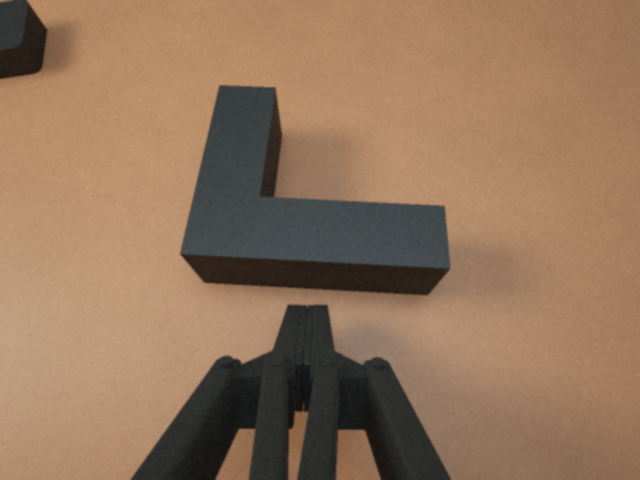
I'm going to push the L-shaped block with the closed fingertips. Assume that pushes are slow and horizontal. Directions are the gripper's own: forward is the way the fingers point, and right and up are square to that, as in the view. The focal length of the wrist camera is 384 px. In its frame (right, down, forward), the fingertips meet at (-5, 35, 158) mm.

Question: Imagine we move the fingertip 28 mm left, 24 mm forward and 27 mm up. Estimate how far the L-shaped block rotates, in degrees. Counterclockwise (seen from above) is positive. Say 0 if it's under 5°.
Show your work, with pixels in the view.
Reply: The push goes from (307, 324) to (248, 244).
In the view, it goes mostly up.
The center of mass is at (287, 212).
The push's line passes left of the center of mass.
Pushing up, left of the center of mass, turns it clockwise.
Answer: -9
